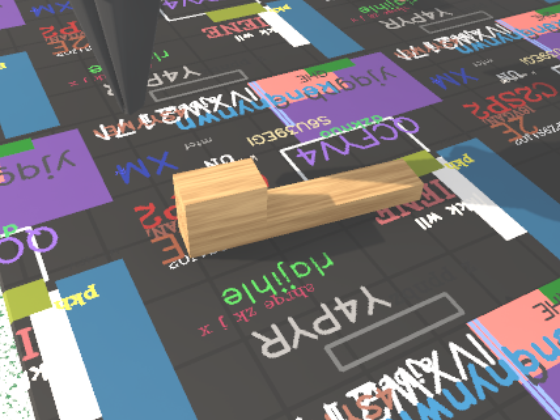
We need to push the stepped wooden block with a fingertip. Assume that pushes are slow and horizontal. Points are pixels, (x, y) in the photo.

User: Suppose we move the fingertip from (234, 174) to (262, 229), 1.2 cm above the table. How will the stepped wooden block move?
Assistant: It slides, and turns counterclockwise by about 25° (seen from above).
